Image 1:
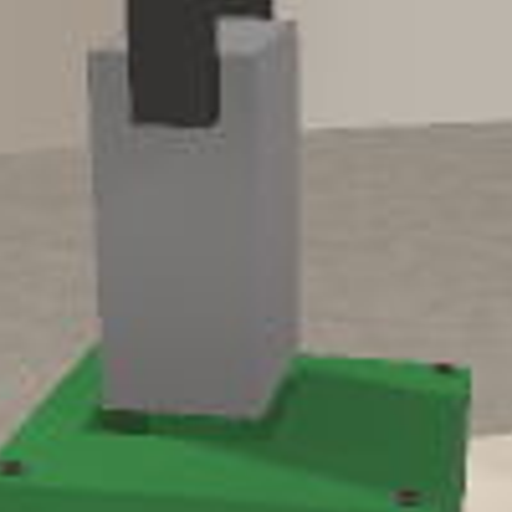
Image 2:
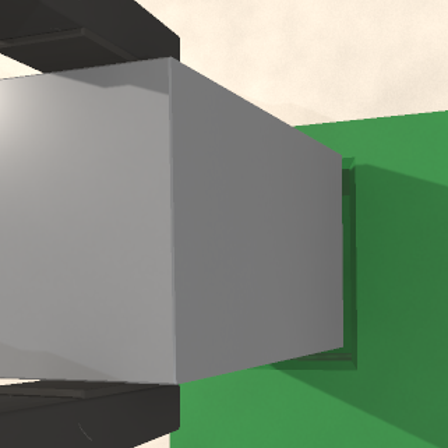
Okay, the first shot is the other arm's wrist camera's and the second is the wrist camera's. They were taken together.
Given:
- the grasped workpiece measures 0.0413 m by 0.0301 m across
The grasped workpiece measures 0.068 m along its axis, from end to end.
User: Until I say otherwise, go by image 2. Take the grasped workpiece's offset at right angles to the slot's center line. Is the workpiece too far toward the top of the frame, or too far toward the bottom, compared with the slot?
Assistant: Too far toward the top

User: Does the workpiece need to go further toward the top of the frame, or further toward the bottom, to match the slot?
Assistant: Further toward the bottom

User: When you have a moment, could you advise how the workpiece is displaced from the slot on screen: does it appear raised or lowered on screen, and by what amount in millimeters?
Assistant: Raised, 2.8 mm

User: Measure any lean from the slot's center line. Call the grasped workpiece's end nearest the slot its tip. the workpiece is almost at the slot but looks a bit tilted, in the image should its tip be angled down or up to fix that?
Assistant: its tip should be angled down.
